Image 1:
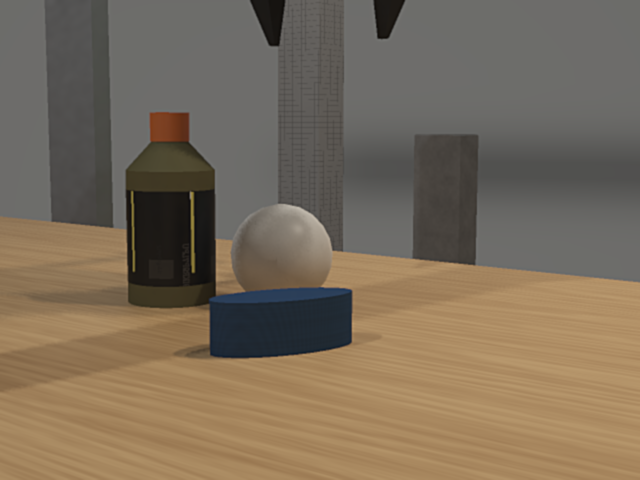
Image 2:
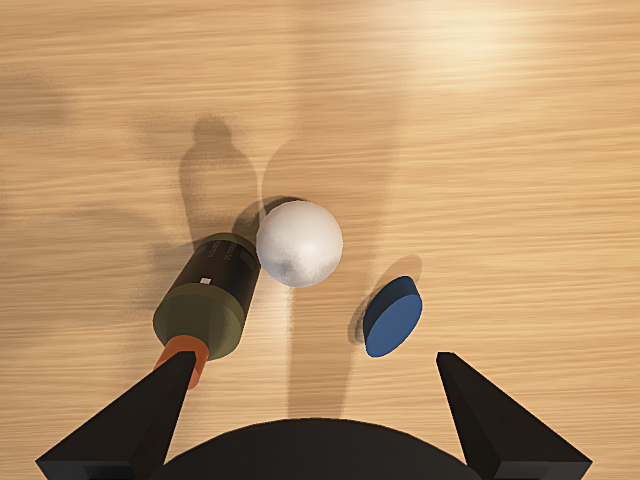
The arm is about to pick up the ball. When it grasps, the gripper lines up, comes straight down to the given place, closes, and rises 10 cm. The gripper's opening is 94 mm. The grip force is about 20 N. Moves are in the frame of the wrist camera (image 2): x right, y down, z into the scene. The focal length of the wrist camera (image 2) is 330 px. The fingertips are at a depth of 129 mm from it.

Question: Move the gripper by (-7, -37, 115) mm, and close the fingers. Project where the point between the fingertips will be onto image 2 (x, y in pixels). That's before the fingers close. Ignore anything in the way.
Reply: (309, 250)

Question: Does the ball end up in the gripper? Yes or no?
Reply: No
